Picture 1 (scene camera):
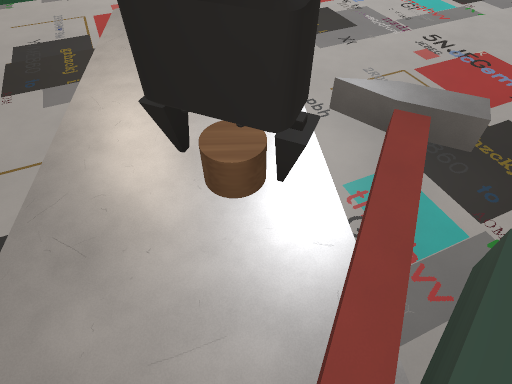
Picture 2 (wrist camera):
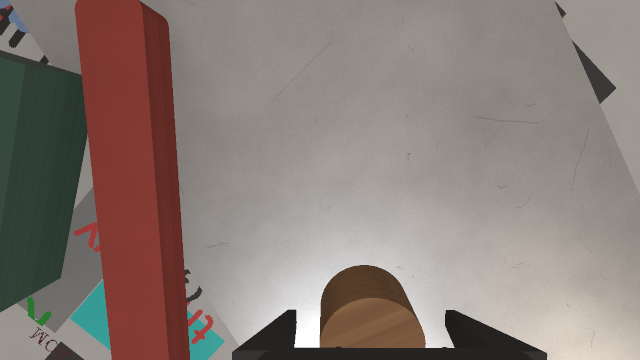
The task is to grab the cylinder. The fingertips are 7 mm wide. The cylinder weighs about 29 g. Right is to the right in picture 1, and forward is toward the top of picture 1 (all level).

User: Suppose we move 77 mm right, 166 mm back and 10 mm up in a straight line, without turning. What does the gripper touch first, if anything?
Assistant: The cylinder
